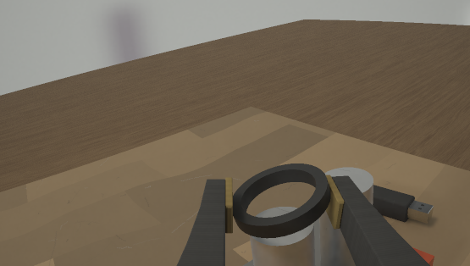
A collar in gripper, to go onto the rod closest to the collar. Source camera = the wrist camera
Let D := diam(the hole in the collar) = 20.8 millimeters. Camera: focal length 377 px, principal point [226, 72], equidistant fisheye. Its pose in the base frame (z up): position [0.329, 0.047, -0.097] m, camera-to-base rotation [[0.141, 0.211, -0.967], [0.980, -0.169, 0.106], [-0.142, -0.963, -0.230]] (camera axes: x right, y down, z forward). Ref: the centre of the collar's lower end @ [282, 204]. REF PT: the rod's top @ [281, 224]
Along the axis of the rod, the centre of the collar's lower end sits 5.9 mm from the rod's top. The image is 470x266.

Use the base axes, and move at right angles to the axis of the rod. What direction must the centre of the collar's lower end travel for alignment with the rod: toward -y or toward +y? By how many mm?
-y, 1 mm
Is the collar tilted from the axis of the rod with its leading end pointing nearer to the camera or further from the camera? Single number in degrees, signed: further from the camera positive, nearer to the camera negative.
2
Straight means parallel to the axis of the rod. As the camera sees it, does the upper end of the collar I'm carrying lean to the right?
No
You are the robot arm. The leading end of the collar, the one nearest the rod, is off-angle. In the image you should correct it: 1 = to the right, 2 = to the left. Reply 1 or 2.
2
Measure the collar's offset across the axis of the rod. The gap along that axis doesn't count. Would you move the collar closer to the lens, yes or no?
Yes
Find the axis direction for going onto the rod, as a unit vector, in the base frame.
[0.00, 0.00, -1.00]
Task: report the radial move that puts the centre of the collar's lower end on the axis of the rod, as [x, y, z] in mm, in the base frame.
[1.1, -1.2, 0.0]
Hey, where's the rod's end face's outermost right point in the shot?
[313, 221]
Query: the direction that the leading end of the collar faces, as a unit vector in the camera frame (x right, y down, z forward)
[0.33, 0.91, 0.24]
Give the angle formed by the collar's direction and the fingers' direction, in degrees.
88°
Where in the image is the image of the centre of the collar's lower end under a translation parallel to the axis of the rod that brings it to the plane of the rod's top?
[284, 221]
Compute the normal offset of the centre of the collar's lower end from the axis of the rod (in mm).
2 mm
